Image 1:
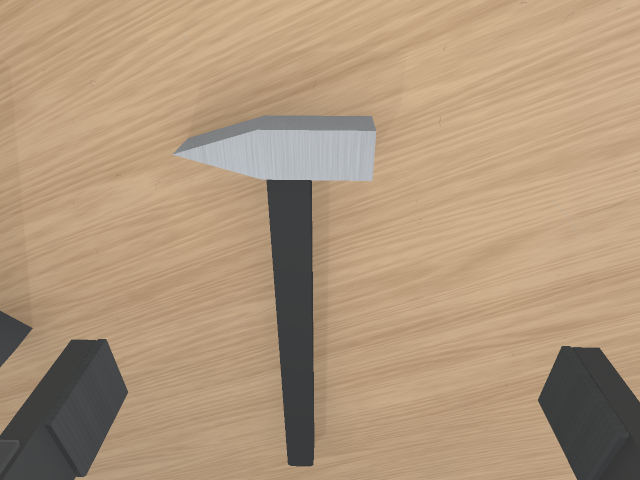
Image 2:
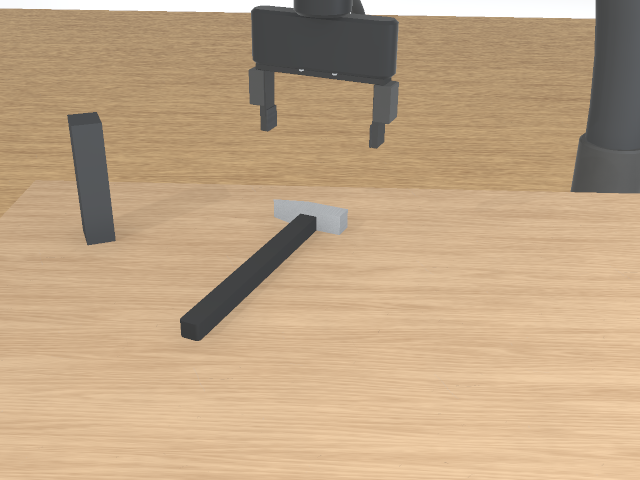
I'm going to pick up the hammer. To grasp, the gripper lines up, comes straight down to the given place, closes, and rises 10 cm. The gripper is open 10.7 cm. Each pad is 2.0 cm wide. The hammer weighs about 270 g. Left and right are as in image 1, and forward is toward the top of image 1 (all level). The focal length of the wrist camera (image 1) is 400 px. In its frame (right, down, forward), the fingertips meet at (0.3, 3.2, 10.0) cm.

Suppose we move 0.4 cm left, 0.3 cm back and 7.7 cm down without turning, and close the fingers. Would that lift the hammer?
No.

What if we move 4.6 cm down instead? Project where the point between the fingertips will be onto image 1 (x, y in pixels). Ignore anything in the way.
(331, 262)

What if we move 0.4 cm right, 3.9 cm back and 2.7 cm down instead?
(339, 383)

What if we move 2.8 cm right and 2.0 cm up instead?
(467, 451)
